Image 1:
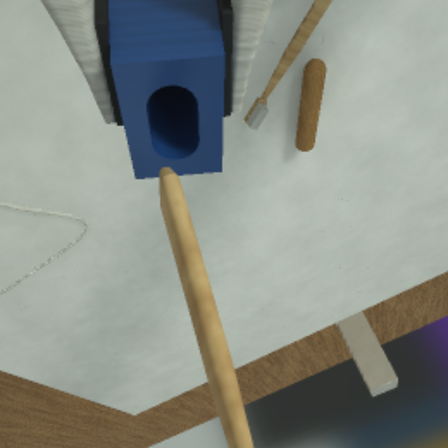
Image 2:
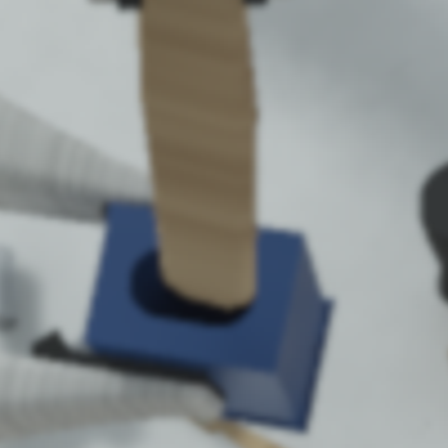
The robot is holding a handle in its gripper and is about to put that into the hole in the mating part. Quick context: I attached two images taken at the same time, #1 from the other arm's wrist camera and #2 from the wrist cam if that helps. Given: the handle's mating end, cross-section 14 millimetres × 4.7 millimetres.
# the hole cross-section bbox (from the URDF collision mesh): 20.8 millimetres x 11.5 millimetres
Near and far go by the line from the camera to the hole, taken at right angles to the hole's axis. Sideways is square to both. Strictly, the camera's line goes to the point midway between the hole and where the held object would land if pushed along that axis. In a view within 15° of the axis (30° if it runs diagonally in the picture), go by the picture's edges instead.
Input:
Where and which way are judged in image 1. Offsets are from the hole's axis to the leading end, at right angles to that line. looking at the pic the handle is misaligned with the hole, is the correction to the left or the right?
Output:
to the right
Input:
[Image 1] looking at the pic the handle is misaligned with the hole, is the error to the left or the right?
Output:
to the left
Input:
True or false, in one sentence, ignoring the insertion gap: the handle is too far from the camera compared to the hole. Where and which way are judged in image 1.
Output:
True, it is too far from the camera.
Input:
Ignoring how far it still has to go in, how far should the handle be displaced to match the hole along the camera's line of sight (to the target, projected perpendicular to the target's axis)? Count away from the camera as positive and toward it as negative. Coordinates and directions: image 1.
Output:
-6 mm
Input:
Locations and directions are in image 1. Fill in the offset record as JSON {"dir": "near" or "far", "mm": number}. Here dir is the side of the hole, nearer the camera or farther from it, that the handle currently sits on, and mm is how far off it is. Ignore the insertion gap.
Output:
{"dir": "far", "mm": 6}
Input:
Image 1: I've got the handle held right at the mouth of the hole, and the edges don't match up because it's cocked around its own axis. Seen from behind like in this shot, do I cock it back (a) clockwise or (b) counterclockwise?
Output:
b
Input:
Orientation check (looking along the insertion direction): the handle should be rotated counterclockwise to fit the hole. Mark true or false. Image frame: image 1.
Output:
True
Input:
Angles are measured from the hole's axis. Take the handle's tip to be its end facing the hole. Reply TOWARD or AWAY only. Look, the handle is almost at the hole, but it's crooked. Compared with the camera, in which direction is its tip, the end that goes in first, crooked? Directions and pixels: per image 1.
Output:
TOWARD
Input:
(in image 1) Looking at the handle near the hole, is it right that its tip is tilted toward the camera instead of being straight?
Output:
Yes
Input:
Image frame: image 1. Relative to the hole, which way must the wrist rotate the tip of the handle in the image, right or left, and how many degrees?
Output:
Right, 9.5 degrees
